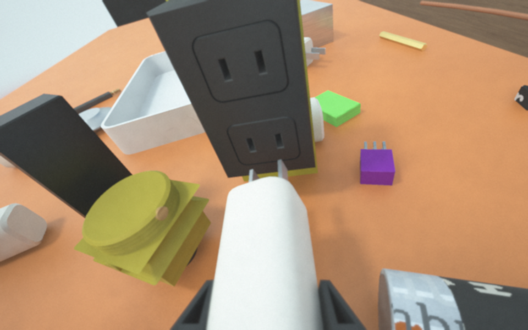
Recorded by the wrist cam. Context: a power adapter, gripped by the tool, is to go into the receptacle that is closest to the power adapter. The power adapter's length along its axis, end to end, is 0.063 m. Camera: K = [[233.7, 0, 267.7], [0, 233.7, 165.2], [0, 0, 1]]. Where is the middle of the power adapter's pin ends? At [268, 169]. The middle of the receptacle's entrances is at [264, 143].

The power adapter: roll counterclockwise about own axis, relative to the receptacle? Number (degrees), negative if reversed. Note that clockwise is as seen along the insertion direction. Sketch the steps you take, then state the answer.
Across its tip, its midline runs from [253, 174] to [284, 163]
Matched to the receptacle, that would run from [251, 171] to [285, 166]
So it's rolled about 13° counterclockwise
Final answer: 13
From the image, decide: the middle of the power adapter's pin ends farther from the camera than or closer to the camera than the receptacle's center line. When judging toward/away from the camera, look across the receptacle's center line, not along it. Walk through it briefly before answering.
Tip at [268, 169], receptacle at [264, 143]
Gap along the axis ≈ 11.8 mm
Pushed straight in, it lands at [269, 150]
Its miss has a component of 7.0 px farther from the camera
Scale that way ≈ 1.73 px/mm
Offset = 7.0 / 1.73 = 4.0 mm
Final answer: Farther
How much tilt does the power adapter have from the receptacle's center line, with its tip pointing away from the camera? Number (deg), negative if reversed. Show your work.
Tip at [268, 169]
50 mm back along its center line: [268, 303]
If it were straight, that would be at [260, 303]
The difference has a component of 0.8 px closer to the camera
At about 1.16 px/mm, that's 0.8 / 1.16 = 0.7 mm
Its tail end leans asin(0.7 / 50) = 1° that way, so its tip points farther from the camera
Final answer: 1
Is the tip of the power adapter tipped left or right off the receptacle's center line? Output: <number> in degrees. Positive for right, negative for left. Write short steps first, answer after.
Tip at [268, 169]
50 mm back along its center line: [268, 303]
If it were straight, that would be at [260, 303]
The difference has a component of 8.2 px right
At about 3.82 px/mm, that's 8.2 / 3.82 = 2.1 mm
Its tail end leans asin(2.1 / 50) = 2° that way, so its tip points left
Final answer: -2
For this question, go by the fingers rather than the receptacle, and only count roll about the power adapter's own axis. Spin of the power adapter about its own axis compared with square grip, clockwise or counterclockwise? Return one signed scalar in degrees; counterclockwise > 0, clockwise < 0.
26
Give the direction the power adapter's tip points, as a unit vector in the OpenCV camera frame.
[0.00, -0.69, 0.72]
